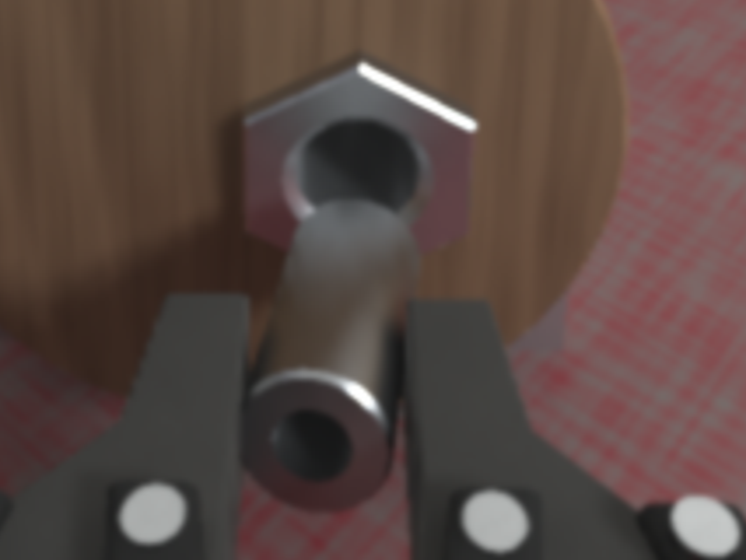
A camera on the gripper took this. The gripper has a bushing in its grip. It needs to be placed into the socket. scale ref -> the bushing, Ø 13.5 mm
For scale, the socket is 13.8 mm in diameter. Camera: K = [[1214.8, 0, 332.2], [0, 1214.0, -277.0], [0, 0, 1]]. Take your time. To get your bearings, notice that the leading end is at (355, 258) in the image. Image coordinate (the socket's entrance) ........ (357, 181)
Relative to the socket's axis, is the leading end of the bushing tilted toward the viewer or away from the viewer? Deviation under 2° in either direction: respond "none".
away
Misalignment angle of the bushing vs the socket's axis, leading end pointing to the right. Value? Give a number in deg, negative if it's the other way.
8
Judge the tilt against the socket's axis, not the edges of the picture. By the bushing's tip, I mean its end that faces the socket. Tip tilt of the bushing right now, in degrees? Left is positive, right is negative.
-8°
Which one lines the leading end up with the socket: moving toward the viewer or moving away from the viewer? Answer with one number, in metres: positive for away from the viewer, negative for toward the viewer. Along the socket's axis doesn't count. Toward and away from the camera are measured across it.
-0.004
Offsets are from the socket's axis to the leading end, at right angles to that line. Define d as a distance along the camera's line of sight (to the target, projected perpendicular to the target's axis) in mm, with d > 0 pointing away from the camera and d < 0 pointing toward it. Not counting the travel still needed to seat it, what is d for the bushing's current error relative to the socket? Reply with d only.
4
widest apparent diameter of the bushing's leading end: 131 px
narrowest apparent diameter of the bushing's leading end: 114 px
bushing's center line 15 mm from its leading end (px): (333, 357)
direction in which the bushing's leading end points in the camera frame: [0.16, -0.17, 0.97]
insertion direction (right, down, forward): [0.01, -0.31, 0.95]
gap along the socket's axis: 0.008 m
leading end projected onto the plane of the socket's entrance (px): (355, 207)
